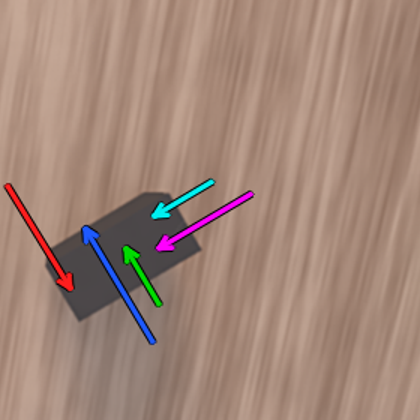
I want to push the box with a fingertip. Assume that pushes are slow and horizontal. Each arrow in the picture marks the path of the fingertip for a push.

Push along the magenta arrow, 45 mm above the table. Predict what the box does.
It slides, and turns clockwise by about 15° (seen from above).
